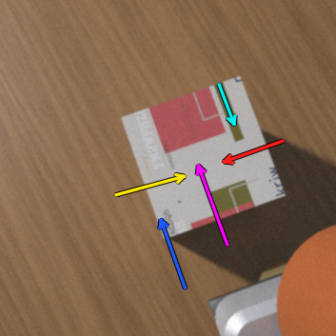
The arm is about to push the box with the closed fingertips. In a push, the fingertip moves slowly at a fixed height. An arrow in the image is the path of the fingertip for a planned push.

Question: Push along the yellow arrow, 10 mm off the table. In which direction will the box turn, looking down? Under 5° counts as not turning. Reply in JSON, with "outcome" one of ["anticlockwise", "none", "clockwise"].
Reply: {"outcome": "none"}
